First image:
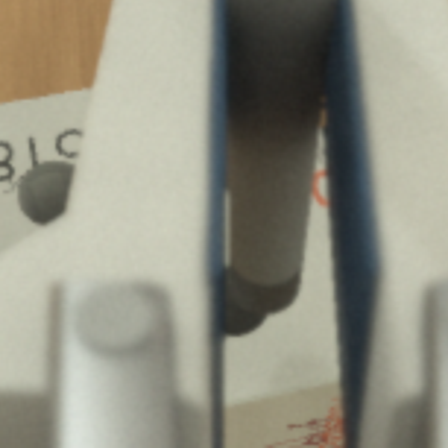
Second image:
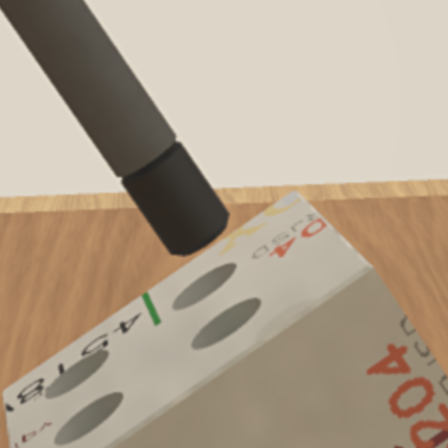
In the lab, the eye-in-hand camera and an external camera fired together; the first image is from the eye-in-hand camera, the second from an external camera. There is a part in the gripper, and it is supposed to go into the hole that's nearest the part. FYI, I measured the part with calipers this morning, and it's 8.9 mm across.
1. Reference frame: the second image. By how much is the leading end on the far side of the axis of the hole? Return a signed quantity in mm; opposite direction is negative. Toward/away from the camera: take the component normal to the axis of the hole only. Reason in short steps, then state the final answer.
The second image: leading end at [204, 239], hole at [226, 323]
The first image: leading end at [264, 285], hole at [232, 300]
Let g be the gap along the axis, d the offset away from the second image's camera, and s the offset to the right in the second image
s ≈ 3.6 mm
In the second image it looks 9.9 mm out along the axis: 0.96 g + 0.28 d = 9.9
In the first image it looks 2.0 mm out along the axis: 0.32 g + 0.92 d + 0.21 s = 2.0
Solving: g = 11.0 mm, d = -2.5 mm
Answer: -2.5

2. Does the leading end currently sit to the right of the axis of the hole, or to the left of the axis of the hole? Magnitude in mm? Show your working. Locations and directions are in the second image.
Leading end at [204, 239], hole at [226, 323]
Gap along the axis ≈ 11.1 mm
Pushed straight in, it lands at [253, 311]
Its miss has a component of 29.3 px right
Scale that way ≈ 8.07 px/mm
Offset = 29.3 / 8.07 = 3.6 mm
Answer: Right, 3.6 mm
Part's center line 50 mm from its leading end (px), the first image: [274, 107]
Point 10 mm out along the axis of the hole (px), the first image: [231, 276]
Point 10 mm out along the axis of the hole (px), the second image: [181, 259]
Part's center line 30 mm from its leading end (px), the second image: [66, 39]
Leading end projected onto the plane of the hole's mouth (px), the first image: [263, 312]

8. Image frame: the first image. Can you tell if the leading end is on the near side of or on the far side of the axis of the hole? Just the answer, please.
Near side

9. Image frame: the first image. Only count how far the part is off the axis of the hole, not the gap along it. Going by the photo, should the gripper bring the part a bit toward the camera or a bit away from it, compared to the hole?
A bit away from the camera, 1.5 mm.
